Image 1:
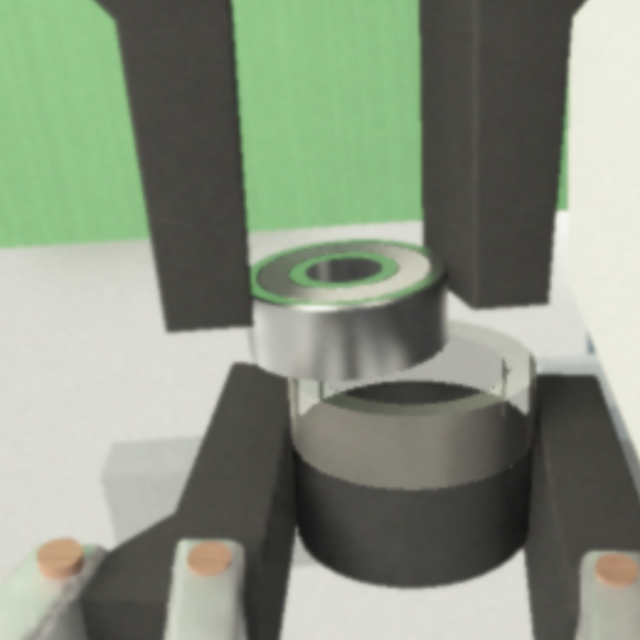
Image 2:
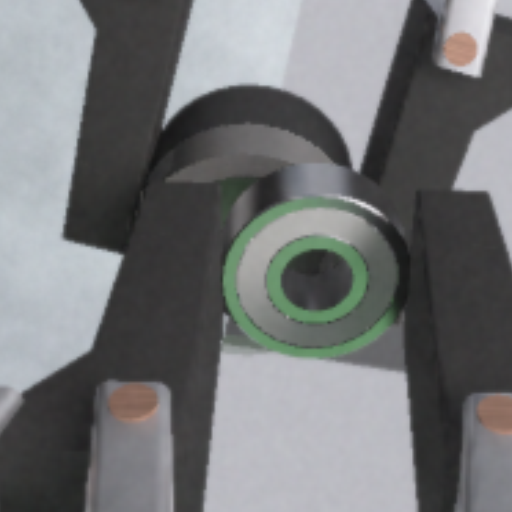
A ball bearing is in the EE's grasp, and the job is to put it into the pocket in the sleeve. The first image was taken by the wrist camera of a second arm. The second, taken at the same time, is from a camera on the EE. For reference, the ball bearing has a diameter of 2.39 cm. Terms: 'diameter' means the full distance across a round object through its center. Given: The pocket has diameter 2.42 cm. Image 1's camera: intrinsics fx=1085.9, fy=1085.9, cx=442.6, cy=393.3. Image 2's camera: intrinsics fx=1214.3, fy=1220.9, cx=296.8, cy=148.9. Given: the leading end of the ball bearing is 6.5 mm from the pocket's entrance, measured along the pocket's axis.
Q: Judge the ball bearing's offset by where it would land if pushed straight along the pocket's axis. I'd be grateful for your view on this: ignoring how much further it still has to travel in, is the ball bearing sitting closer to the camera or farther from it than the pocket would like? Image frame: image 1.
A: closer

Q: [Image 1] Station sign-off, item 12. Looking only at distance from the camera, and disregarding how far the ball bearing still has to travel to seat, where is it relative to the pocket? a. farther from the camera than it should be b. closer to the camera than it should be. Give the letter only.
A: b

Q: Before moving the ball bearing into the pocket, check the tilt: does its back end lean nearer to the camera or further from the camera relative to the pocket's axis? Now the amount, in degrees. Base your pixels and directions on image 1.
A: Nearer, 1 degree

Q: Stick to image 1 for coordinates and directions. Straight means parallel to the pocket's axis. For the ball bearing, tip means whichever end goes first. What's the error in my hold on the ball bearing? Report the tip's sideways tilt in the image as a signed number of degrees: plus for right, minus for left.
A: 3°

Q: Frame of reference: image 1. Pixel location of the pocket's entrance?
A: x=412, y=362

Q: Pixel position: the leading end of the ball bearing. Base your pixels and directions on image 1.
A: x=350, y=338

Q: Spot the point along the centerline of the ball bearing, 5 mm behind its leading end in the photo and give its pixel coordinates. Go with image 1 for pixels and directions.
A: x=346, y=299

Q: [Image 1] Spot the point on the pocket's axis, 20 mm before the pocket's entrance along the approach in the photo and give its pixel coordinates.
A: x=411, y=209

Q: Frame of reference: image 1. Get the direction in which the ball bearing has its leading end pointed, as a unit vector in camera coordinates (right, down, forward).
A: [0.05, 0.90, 0.43]

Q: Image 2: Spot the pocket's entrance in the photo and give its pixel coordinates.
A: x=245, y=258

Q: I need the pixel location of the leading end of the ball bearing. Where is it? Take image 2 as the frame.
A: x=312, y=245

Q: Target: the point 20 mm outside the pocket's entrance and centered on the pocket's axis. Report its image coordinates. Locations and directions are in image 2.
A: x=238, y=342

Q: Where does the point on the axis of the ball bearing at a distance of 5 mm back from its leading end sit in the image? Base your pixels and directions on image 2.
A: x=315, y=265

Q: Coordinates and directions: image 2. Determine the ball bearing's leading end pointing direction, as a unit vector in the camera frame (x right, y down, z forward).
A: [-0.05, -0.43, 0.90]

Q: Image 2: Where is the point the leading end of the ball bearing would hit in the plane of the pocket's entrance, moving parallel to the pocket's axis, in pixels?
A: x=312, y=221

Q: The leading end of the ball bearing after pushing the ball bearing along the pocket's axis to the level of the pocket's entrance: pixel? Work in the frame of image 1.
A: x=352, y=388

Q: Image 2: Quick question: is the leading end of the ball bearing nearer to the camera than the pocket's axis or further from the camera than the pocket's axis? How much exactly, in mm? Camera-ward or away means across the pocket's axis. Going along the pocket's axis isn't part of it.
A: Nearer, 6 mm
